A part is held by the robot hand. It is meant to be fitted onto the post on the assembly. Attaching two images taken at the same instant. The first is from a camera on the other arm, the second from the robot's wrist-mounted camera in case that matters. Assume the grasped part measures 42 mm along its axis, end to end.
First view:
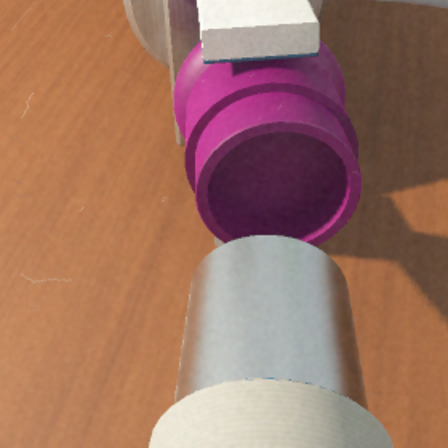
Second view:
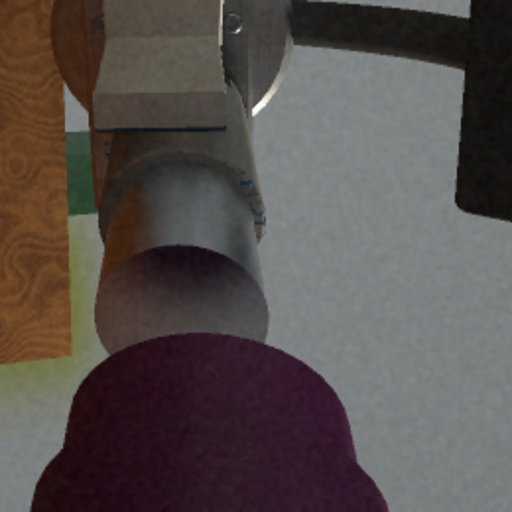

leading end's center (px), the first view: (278, 192)
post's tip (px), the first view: (268, 295)
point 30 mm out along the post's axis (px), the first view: (267, 173)
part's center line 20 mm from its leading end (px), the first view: (266, 134)
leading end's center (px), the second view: (207, 433)
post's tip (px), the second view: (180, 319)
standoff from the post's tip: 0.0204 m
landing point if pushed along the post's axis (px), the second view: (202, 307)
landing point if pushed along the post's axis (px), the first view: (282, 281)

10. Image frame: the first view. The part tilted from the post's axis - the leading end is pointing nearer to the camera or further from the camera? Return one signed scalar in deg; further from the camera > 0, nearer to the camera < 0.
-1.4

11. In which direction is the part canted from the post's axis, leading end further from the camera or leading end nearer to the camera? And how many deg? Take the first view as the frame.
1.4 degrees nearer

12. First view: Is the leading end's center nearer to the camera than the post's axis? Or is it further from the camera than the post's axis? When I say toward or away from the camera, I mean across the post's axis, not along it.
nearer

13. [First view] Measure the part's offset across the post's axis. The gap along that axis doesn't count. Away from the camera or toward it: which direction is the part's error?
Toward the camera.

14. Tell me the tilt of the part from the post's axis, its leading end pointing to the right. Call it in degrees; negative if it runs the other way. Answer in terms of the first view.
+6.2

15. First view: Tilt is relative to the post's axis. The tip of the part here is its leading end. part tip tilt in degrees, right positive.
6.2

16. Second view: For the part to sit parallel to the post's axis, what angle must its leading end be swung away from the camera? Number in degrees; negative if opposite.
+6.1
